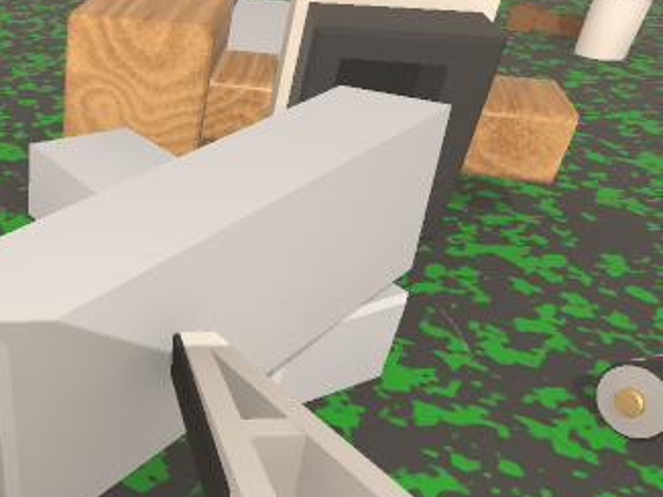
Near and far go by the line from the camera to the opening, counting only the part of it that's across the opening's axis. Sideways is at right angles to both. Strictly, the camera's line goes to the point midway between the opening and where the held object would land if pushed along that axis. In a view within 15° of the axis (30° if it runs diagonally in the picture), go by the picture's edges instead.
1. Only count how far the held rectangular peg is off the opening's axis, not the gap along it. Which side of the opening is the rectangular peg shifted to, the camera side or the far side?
The camera side, 2 mm.

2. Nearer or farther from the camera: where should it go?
farther

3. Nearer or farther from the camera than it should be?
nearer

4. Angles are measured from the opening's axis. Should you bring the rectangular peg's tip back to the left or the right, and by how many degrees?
The left, 31°

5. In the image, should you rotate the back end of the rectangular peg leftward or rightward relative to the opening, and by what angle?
Rightward, 31°

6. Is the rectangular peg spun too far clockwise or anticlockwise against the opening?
anticlockwise

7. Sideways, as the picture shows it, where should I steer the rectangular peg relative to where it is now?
Further right

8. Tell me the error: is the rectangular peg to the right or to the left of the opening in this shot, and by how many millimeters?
To the left, 1 millimeter
